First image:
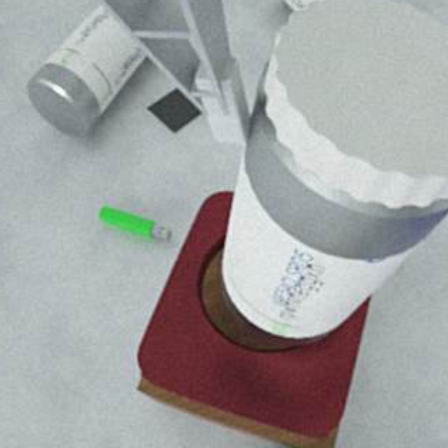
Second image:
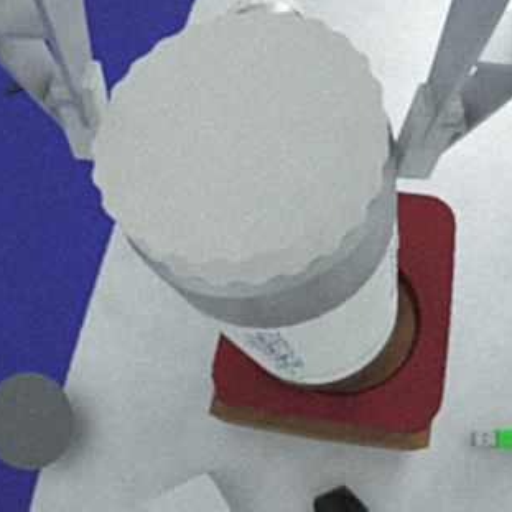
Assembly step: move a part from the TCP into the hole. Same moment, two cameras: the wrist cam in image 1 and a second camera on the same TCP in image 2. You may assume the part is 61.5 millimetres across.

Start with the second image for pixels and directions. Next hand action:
Swing the part's tail end 7° right, pivoting on its leading end. Move the part 0.87 cm right and 0.17 cm to the far side. Then push it straight in.
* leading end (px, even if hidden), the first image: (286, 283)
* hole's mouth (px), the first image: (267, 285)
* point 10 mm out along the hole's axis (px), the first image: (267, 277)
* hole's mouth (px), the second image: (342, 317)
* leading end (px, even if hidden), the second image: (321, 317)
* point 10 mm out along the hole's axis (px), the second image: (343, 311)
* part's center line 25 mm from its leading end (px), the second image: (313, 300)
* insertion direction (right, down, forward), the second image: [0.11, 0.58, 0.81]
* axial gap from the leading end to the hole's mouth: 0.39 cm
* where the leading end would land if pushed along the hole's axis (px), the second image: (321, 319)
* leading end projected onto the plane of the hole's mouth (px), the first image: (285, 286)
